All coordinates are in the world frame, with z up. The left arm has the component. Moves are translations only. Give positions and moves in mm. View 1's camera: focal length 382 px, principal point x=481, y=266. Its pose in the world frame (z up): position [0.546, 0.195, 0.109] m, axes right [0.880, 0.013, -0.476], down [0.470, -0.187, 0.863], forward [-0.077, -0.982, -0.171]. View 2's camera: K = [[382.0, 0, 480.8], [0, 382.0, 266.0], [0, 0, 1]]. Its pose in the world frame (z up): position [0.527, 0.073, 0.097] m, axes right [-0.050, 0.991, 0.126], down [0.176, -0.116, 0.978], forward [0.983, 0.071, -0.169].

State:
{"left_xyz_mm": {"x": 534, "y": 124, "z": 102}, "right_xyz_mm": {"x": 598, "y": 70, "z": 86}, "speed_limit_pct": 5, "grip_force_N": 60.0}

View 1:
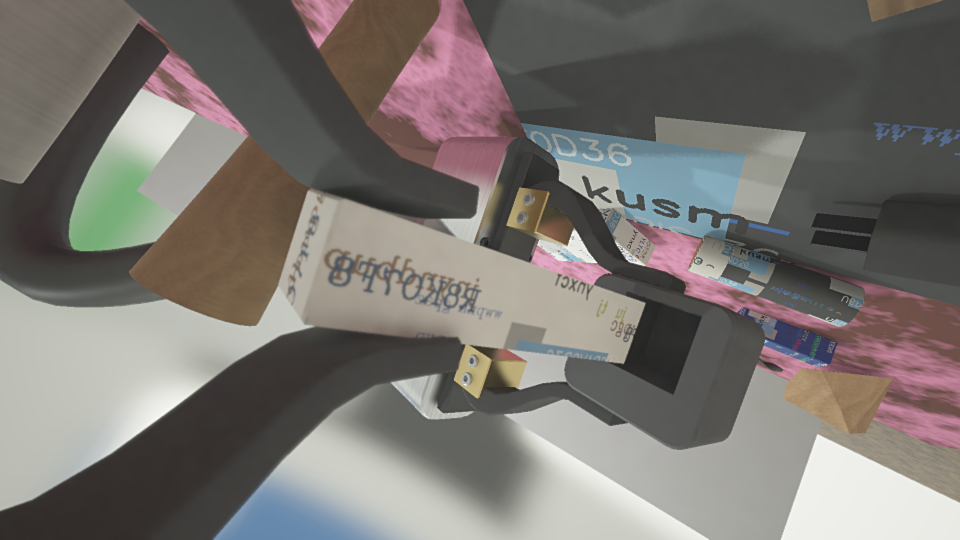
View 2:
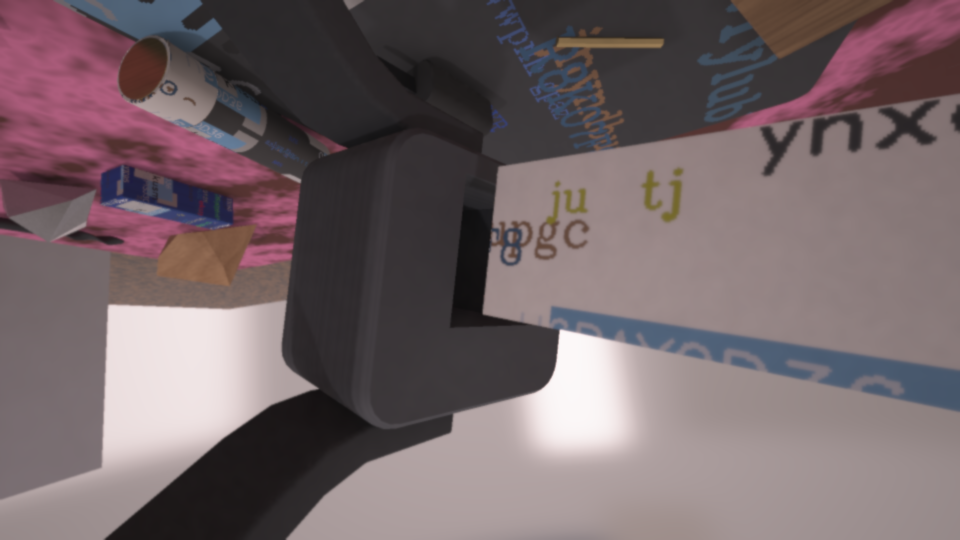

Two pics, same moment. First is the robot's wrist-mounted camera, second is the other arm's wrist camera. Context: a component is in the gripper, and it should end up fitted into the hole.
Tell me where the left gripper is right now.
{"x": 534, "y": 124, "z": 102}
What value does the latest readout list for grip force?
60.0 N
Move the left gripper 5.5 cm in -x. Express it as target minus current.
{"x": -55, "y": 0, "z": 0}
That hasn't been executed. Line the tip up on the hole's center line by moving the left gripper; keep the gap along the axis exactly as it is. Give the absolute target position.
{"x": 539, "y": 129, "z": 103}
